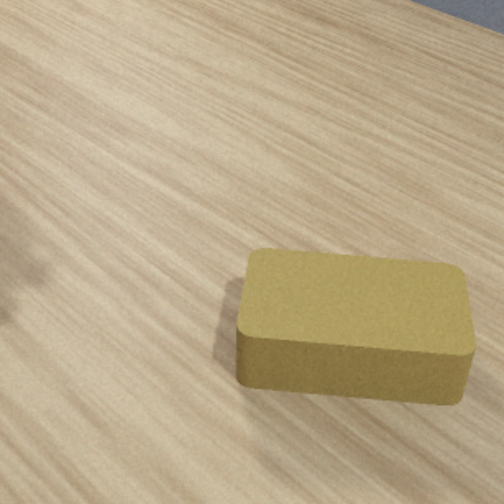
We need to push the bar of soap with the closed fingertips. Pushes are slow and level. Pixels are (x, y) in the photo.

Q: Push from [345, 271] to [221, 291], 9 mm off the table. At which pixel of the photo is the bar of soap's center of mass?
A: [352, 323]

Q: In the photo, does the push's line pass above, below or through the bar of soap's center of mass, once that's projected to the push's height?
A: Above it

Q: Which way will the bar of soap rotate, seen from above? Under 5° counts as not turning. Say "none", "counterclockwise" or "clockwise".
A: counterclockwise
